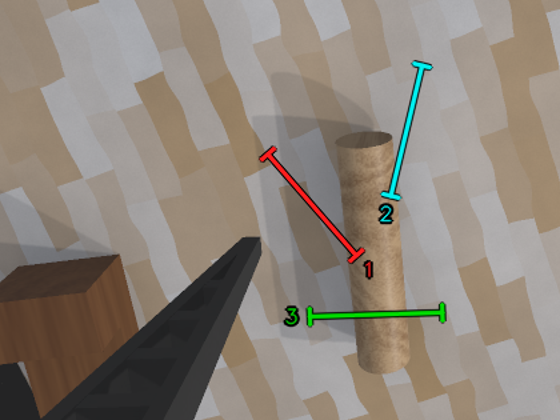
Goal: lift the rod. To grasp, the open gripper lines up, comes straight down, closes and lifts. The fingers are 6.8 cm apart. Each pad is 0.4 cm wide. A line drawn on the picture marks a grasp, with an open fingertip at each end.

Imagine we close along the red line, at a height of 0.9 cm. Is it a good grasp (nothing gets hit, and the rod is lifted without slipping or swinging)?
No.
